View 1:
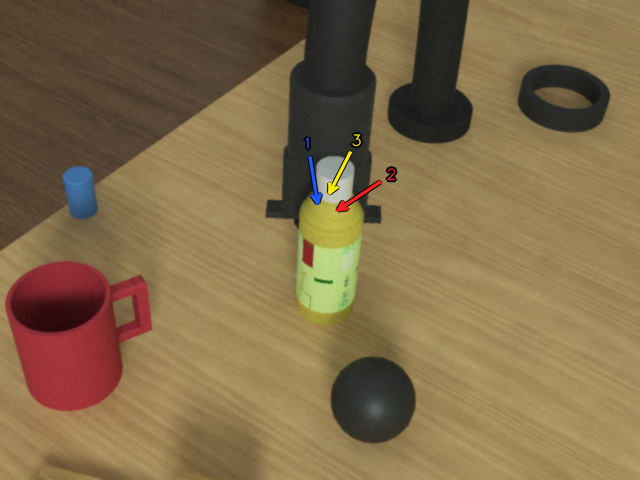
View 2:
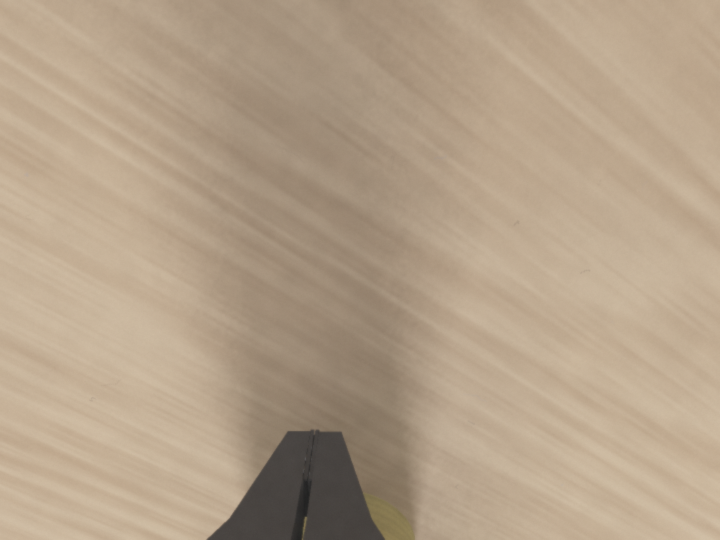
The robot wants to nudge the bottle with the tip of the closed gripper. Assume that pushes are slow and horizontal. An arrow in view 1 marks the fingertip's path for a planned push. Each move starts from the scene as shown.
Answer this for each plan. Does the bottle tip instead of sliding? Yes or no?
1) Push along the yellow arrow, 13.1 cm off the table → Yes
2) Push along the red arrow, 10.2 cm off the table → Yes
